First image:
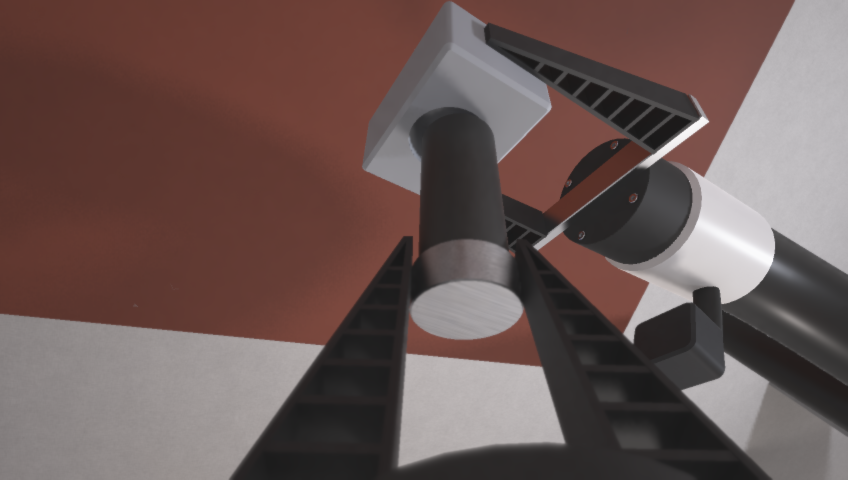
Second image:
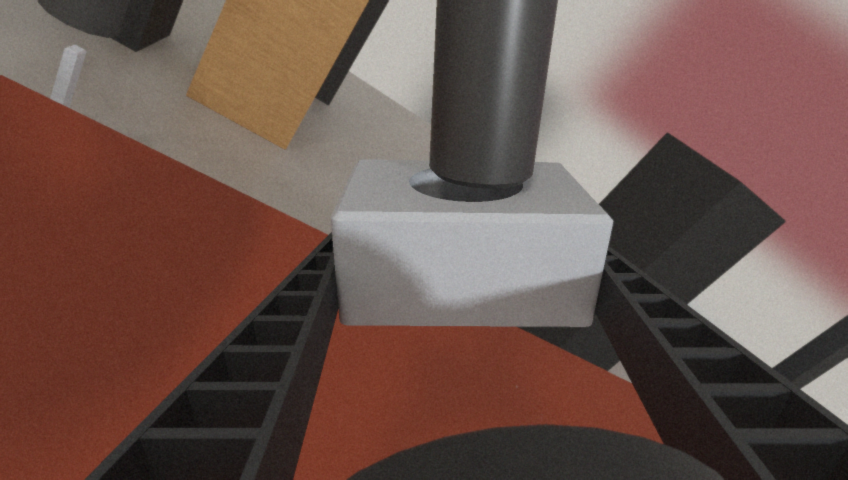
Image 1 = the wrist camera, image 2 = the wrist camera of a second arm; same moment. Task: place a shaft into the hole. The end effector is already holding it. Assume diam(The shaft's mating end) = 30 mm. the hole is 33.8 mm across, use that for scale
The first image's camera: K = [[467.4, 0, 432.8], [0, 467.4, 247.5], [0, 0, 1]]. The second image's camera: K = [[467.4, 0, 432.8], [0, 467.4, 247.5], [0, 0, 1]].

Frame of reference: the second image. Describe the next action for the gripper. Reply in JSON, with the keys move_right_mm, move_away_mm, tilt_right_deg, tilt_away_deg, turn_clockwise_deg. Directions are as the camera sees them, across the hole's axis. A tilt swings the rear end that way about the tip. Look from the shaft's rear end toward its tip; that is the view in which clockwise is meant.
{"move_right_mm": -4.1, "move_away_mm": 1.5, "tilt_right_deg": -1, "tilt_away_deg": -1, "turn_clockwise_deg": 0}
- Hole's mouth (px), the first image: [448, 141]
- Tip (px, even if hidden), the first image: [457, 141]
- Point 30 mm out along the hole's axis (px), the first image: [449, 191]
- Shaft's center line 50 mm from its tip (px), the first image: [462, 232]
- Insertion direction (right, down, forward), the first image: [0.01, -0.79, 0.62]
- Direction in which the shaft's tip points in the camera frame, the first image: [0.00, -0.77, 0.64]
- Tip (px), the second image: [480, 173]
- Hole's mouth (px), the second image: [465, 181]
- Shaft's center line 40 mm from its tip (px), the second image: [494, 21]
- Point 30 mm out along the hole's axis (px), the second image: [471, 75]
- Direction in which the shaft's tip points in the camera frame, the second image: [-0.05, 0.90, 0.44]
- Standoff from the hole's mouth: 3 mm
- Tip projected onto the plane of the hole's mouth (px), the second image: [479, 184]
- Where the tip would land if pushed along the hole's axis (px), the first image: [457, 136]

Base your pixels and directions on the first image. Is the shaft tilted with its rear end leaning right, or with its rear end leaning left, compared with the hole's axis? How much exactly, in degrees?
Right, 1°

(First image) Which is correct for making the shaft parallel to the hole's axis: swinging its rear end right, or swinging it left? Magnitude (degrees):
Left, 1°
